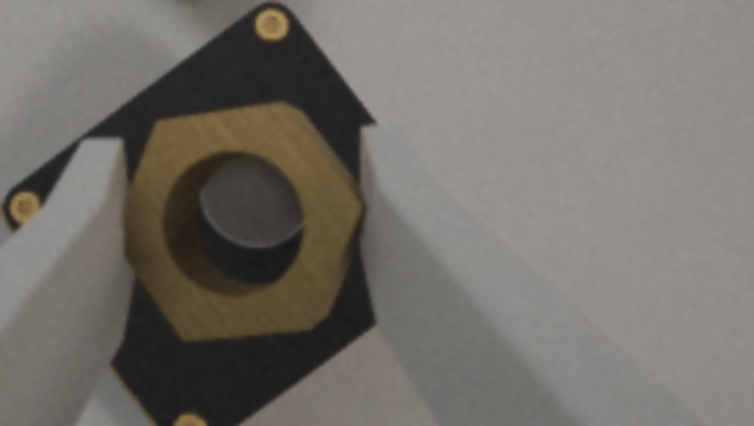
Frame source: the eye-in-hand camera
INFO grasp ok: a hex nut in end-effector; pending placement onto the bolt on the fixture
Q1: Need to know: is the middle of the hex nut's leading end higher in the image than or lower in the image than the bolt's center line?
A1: Lower
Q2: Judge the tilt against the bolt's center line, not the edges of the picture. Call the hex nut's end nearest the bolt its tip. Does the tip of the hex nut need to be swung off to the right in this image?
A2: No.
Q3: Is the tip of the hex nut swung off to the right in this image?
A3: Yes.
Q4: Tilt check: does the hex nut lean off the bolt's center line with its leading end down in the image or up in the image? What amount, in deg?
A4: Up, 1°
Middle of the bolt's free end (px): [258, 189]
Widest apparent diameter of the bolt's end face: 110 px
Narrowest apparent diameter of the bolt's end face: 109 px
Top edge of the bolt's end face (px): [258, 134]
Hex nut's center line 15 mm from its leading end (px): [235, 223]
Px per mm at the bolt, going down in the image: 6.1
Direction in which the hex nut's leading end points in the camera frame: [0.22, 0.10, 0.97]
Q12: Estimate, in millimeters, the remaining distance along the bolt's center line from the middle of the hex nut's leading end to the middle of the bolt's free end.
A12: Can't tell exactly from nearly end-on: roughly 0 to 13 mm. A side view would settle it.
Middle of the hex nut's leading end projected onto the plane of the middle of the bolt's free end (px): [258, 219]
